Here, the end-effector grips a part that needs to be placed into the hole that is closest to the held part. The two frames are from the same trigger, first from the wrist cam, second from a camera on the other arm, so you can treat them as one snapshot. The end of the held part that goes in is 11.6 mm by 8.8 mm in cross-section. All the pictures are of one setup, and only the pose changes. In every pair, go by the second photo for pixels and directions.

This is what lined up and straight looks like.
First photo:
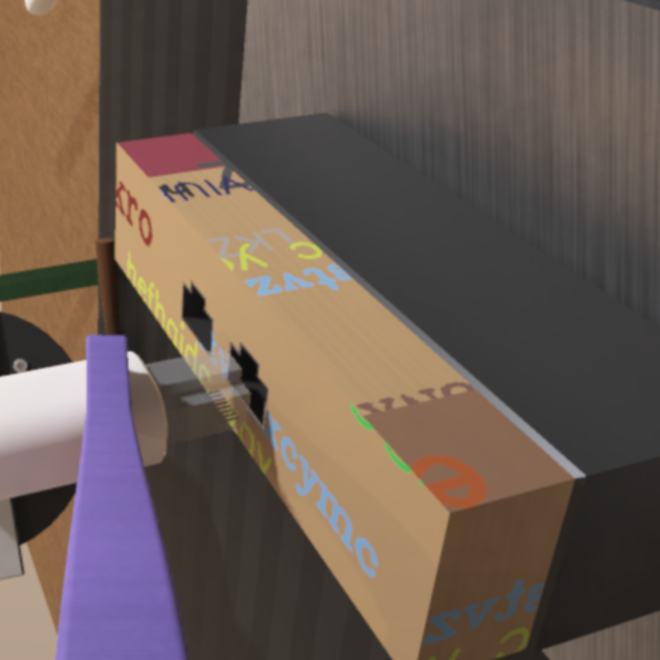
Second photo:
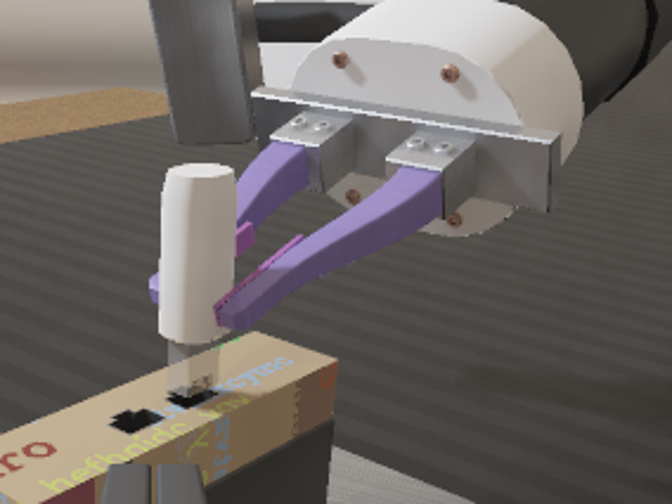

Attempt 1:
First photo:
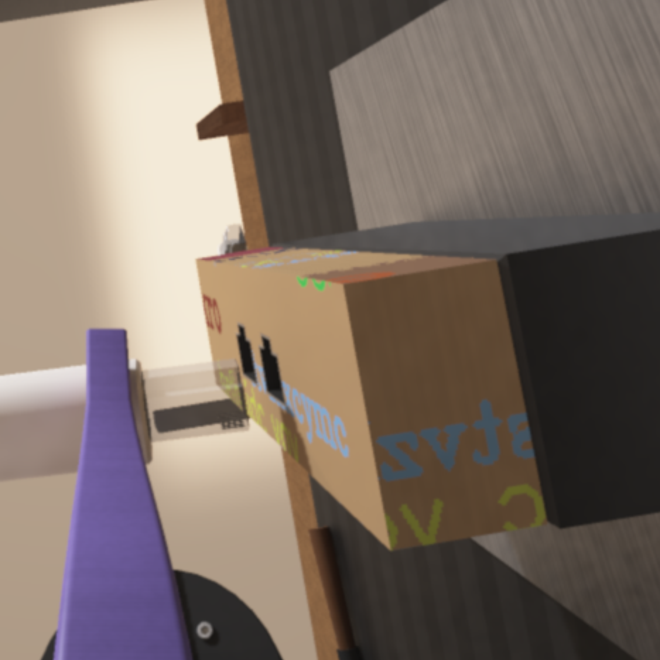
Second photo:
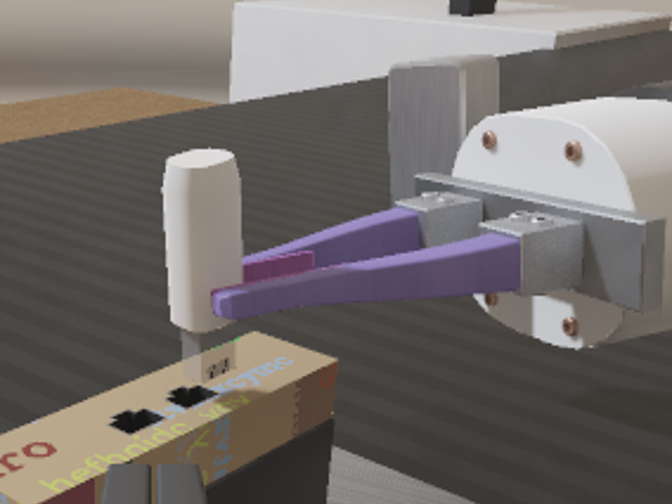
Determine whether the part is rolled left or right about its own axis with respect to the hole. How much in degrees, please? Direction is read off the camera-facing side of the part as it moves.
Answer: Left, 6°
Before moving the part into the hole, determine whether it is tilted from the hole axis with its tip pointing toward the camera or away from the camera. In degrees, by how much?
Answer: Away, 4°
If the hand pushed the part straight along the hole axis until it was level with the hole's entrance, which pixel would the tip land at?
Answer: (208, 394)
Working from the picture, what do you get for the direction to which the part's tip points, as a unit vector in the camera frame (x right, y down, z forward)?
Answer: [0.06, 0.88, 0.47]
